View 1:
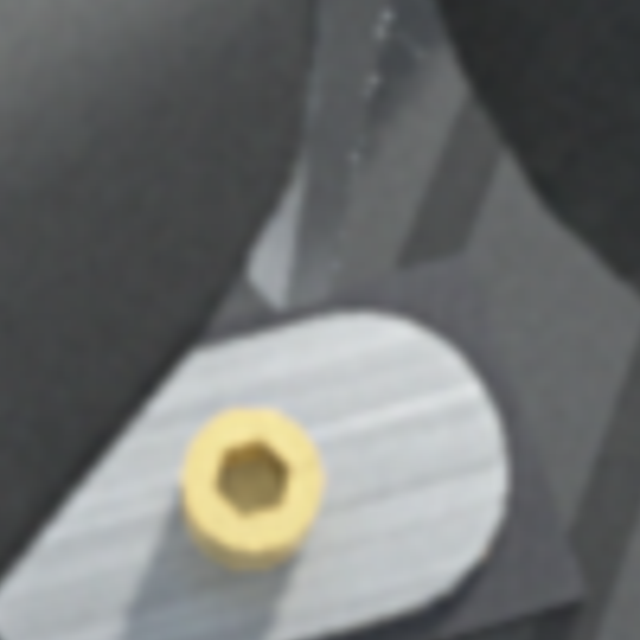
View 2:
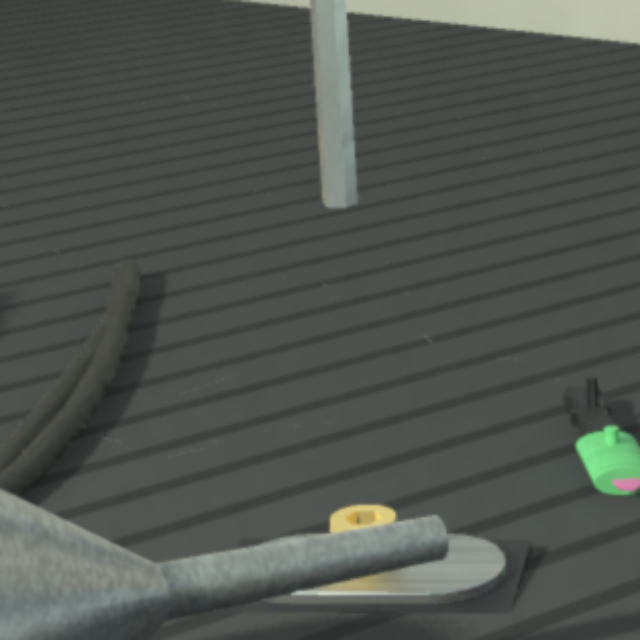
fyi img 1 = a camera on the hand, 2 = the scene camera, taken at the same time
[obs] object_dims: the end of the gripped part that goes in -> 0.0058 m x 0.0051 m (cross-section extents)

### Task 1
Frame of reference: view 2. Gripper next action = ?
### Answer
It's lined up and straight, so slide it straight in.
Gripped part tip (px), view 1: (292, 269)
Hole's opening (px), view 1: (252, 477)
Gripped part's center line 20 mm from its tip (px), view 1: (309, 163)
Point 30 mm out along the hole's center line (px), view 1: (272, 378)
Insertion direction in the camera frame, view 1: [-0.01, 0.50, 0.87]
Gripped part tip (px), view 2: (340, 205)
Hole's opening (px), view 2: (362, 517)
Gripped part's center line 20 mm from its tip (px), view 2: (333, 86)
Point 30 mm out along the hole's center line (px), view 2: (350, 352)
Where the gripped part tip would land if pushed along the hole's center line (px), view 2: (363, 517)
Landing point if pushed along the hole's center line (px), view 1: (252, 477)
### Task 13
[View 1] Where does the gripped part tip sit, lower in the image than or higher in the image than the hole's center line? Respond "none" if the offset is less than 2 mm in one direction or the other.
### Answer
none
